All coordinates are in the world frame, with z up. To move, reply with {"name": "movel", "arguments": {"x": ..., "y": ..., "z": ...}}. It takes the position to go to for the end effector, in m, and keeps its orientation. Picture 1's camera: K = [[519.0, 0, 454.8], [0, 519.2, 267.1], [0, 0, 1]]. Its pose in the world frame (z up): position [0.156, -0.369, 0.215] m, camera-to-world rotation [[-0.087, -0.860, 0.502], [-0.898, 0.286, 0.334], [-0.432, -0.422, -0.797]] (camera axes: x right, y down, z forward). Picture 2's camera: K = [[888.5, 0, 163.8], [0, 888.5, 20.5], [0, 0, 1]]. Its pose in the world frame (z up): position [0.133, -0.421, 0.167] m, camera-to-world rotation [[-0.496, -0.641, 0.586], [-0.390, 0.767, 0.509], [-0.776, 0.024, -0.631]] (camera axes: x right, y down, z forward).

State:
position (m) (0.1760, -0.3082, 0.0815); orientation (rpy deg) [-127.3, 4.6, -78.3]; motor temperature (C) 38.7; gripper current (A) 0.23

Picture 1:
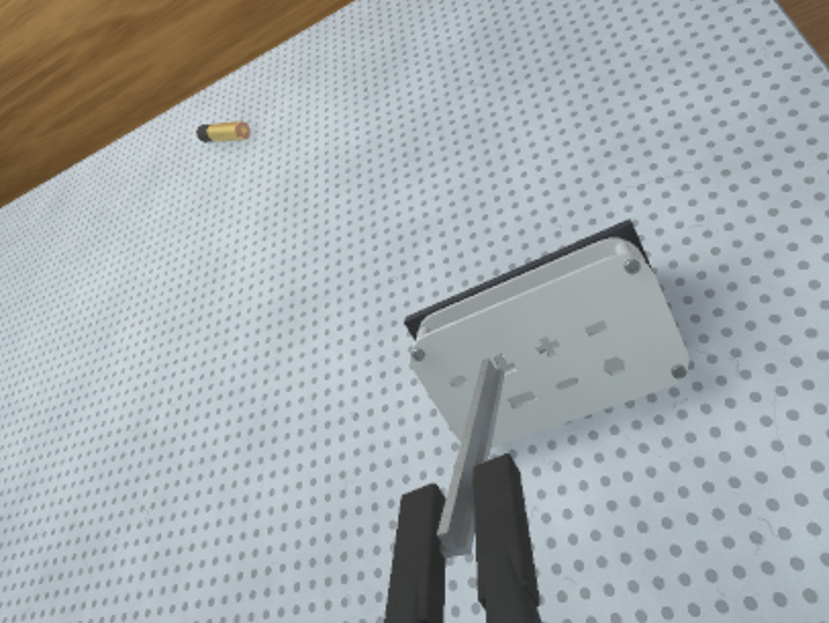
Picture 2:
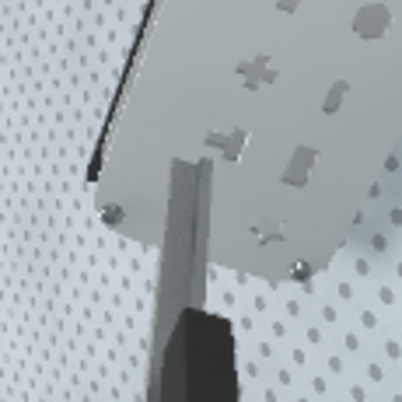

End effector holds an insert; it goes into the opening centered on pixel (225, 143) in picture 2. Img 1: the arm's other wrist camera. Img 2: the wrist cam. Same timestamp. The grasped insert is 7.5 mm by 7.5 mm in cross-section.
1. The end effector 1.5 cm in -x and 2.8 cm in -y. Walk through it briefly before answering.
Now at (0.1760, -0.3082, 0.0815)
Move by (-0.0150, -0.0280, 0.0000)
x: 0.1760 - 0.0150 = 0.1610
y: -0.3082 - 0.0280 = -0.3362
z: 0.0815 + 0.0000 = 0.0815
Answer: {"name": "movel", "arguments": {"x": 0.1610, "y": -0.3362, "z": 0.0815}}
